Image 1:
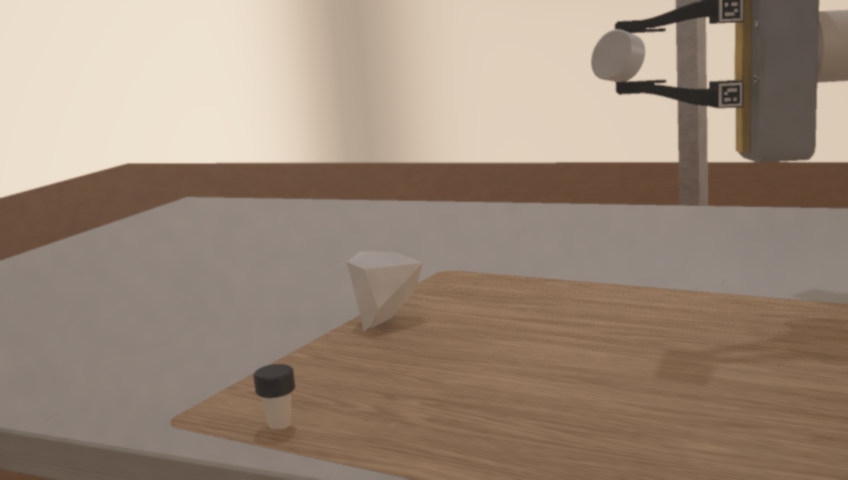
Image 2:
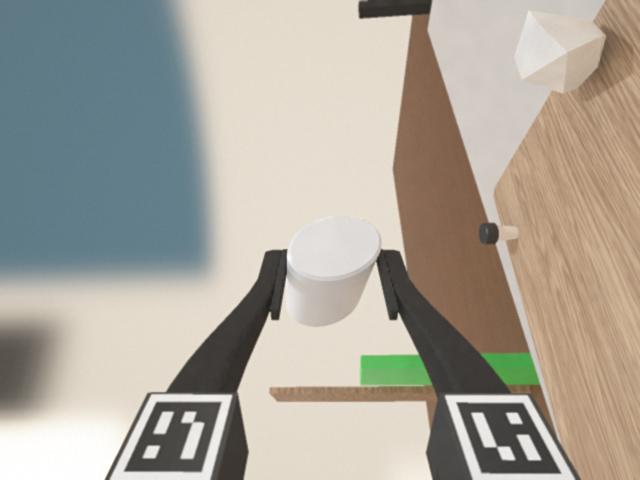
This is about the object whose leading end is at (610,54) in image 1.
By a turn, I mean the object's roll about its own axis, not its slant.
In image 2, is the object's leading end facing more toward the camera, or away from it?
away
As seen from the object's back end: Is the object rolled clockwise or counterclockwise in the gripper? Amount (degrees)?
counterclockwise, 27°
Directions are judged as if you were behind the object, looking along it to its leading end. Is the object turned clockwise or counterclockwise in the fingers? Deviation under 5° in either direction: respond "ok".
counterclockwise
